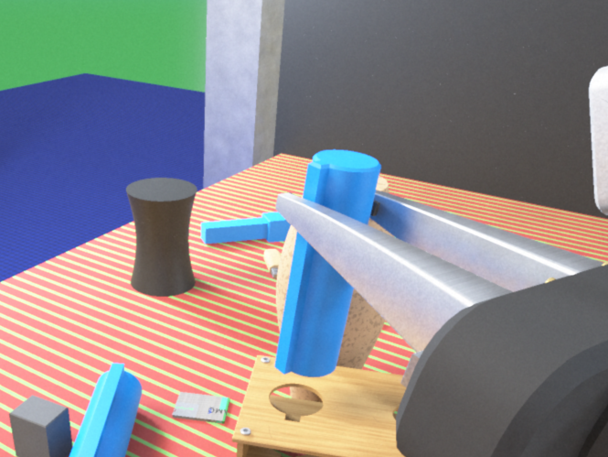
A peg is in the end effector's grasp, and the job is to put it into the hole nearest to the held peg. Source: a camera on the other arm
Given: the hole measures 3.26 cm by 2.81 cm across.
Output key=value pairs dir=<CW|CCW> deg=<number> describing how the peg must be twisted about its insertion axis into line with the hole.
dir=CCW deg=42
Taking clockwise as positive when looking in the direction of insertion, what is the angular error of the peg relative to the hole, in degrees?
42°
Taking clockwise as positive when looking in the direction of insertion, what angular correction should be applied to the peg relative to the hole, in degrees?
-42°
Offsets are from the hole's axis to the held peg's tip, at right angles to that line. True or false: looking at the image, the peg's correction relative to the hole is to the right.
False
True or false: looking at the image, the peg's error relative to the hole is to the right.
True
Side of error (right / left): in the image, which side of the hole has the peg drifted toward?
Right
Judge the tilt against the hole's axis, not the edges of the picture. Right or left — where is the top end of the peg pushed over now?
It is pushed over to the right.
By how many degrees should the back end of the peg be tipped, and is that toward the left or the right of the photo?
3°, toward the left.
